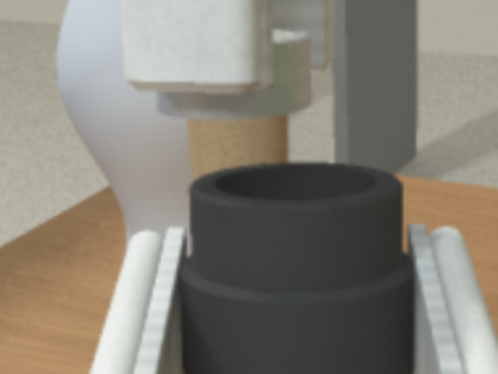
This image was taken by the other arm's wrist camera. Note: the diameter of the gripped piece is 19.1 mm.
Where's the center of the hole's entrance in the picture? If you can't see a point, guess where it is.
(295, 181)
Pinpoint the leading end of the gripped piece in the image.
(234, 104)
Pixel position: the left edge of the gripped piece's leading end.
(156, 107)
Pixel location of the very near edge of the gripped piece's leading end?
(232, 119)
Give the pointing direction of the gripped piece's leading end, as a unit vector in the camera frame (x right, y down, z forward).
[0.03, 0.98, 0.22]
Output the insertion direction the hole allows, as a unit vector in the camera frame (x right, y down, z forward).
[0.01, 0.98, 0.17]
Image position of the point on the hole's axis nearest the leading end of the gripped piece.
(294, 107)
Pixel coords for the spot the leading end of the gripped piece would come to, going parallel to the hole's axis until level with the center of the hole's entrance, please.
(236, 176)
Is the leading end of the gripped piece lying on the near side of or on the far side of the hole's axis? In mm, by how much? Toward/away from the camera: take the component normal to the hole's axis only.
Far side, 4 mm
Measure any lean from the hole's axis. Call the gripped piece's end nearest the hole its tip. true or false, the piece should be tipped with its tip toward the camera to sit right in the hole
true
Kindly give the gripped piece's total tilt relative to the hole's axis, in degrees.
3°
